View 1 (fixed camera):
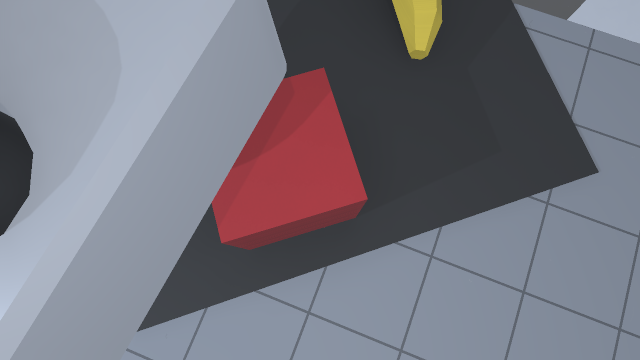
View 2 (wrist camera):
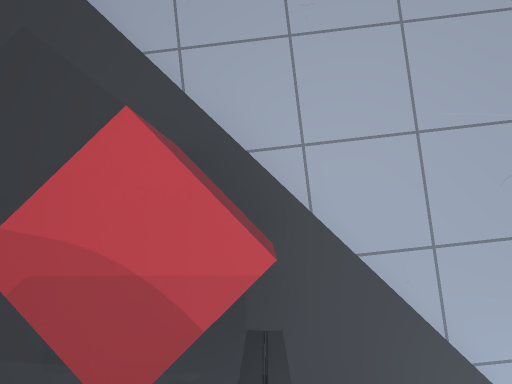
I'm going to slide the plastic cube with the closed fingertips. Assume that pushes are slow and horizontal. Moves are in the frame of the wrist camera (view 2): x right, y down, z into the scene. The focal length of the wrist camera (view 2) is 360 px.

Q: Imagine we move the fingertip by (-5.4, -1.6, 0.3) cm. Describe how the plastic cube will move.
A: It slides, and turns clockwise by about 40° (seen from above).

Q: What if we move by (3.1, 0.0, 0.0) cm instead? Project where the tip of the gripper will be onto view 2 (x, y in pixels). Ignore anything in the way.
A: (352, 346)

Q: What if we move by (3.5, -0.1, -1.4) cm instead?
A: (375, 363)

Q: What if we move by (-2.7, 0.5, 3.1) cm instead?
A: (202, 329)
